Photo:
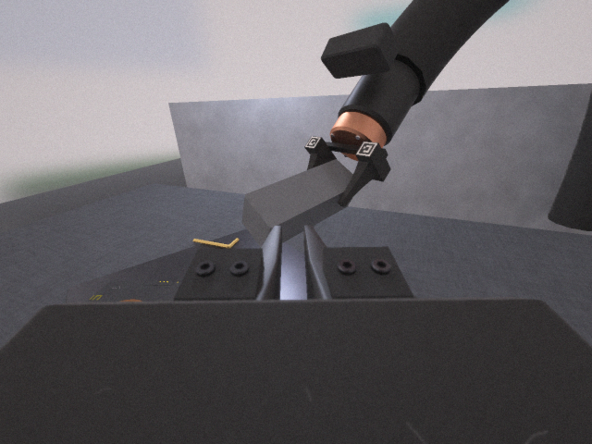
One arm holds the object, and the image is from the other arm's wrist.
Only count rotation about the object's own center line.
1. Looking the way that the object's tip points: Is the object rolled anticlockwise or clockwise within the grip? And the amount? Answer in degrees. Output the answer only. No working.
Anticlockwise, 30°

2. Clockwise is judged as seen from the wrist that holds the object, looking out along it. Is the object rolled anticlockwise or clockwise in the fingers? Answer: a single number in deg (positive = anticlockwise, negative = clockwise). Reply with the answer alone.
+30
